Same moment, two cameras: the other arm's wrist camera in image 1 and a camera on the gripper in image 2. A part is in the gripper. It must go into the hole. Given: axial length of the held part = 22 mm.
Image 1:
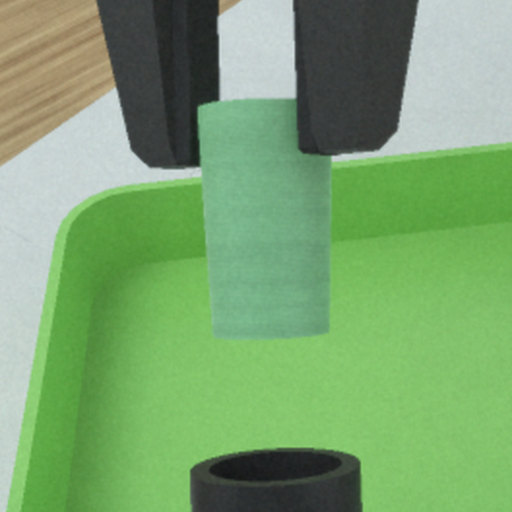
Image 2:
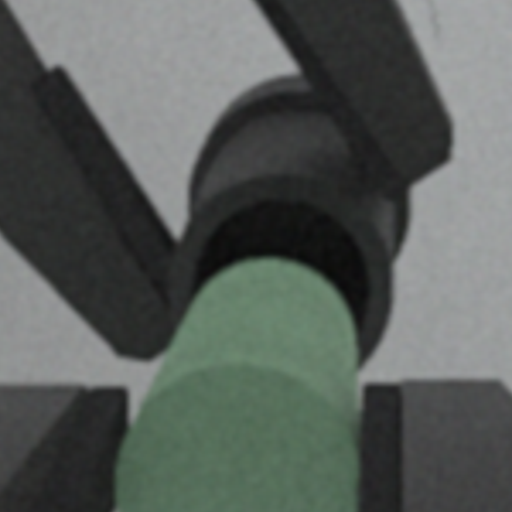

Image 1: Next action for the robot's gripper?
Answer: It's lined up and straight, so push it straight in.
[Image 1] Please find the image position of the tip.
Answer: (271, 333)
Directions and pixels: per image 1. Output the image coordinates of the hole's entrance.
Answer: (275, 465)
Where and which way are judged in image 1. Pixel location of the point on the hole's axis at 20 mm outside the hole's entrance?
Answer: (269, 258)
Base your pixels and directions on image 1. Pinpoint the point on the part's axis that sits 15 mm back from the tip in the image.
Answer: (266, 180)
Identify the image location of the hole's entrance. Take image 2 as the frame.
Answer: (281, 288)
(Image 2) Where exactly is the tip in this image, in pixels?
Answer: (268, 346)
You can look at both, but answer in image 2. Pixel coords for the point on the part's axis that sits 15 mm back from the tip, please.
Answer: (249, 435)
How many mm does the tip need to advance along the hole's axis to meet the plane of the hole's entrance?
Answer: 12.7 mm
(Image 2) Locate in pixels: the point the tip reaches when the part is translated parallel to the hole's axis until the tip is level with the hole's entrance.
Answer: (281, 288)
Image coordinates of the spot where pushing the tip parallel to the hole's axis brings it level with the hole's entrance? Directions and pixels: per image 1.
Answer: (275, 465)
